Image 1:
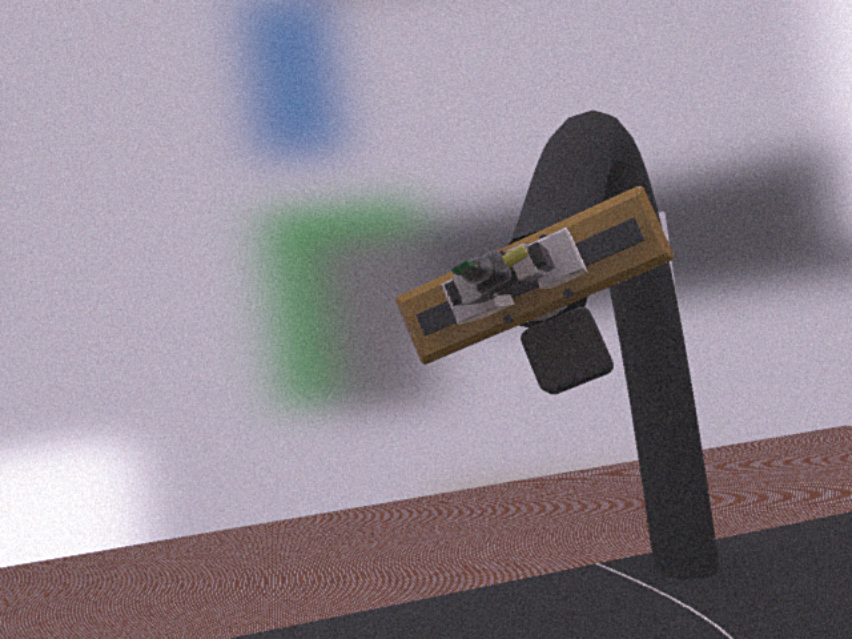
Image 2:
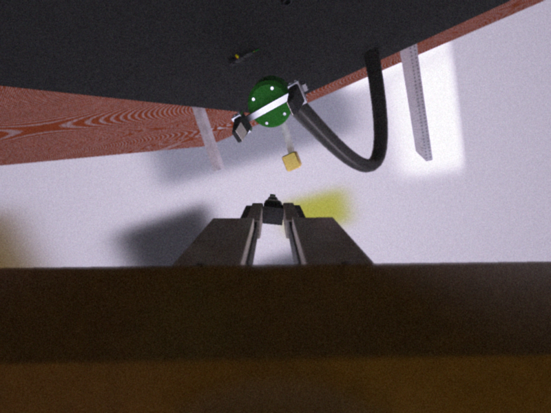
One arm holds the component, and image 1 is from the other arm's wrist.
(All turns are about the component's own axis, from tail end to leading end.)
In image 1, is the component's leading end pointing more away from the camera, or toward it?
toward
